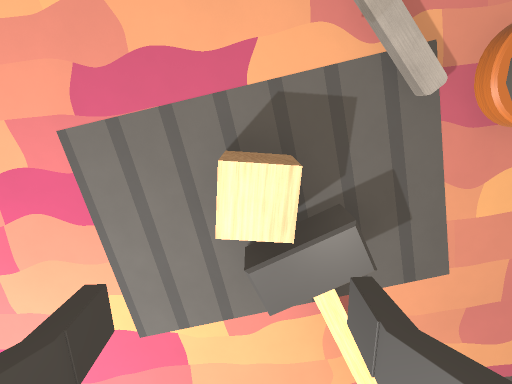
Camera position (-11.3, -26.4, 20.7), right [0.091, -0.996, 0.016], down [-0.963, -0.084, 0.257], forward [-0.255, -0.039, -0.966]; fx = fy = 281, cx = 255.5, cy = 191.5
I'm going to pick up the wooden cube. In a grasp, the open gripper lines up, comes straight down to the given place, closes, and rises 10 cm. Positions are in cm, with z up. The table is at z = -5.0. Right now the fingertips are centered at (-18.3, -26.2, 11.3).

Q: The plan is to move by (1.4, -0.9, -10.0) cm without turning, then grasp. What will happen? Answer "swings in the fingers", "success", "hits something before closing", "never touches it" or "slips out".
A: never touches it

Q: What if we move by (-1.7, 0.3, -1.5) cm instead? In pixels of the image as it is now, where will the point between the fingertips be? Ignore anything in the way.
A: (222, 315)

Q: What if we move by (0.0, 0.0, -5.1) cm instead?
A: (236, 245)

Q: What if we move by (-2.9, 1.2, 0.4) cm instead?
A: (194, 372)

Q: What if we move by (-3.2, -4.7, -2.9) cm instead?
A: (320, 327)
